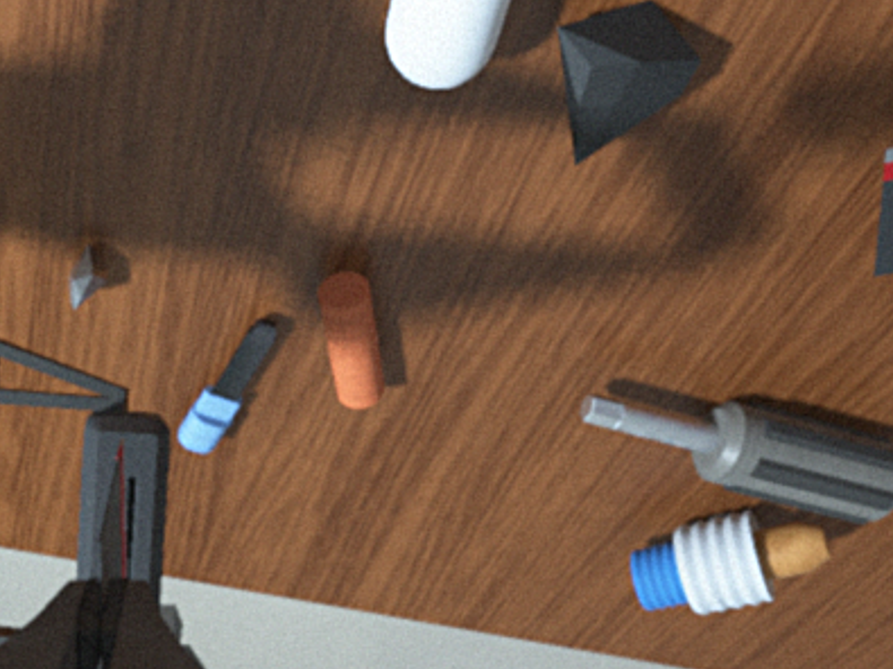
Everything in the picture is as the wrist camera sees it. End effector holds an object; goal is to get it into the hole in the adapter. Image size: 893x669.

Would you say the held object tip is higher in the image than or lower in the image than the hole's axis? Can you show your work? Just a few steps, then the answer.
Leading end at [124, 508], hole at [129, 546]
Gap along the axis ≈ 10.8 mm
Pushed straight in, it lands at [123, 498]
Its miss has a component of 48.8 px toward the top of the picture
Scale that way ≈ 6.26 px/mm
Offset = 48.8 / 6.26 = 7.8 mm
So: higher

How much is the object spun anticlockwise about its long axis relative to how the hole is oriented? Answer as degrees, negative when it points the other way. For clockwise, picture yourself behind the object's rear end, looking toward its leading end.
4

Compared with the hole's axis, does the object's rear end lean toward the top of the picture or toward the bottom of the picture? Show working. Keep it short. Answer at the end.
Leading end at [124, 508]
20 mm back along its center line: [115, 556]
If it were straight, that would be at [126, 532]
The difference has a component of 23.9 px toward the bottom of the picture
At about 7.44 px/mm, that's 23.9 / 7.44 = 3.2 mm
Its rear end leans asin(3.2 / 20) = 9° that way, so its leading end points toward the top of the picture
So: down

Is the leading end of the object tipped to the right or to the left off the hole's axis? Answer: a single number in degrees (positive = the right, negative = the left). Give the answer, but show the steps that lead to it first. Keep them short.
Leading end at [124, 508]
20 mm back along its center line: [115, 556]
If it were straight, that would be at [126, 532]
The difference has a component of 11.2 px to the left
At about 7.59 px/mm, that's 11.2 / 7.59 = 1.5 mm
Its rear end leans asin(1.5 / 20) = 4° that way, so its leading end points to the right
So: 4

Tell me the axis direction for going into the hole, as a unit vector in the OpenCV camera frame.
[-0.07, -0.17, 0.98]

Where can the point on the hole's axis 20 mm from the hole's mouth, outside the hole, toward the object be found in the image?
[132, 573]

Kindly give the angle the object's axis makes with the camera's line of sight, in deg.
19°

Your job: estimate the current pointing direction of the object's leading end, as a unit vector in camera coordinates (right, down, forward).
[0.00, -0.33, 0.95]
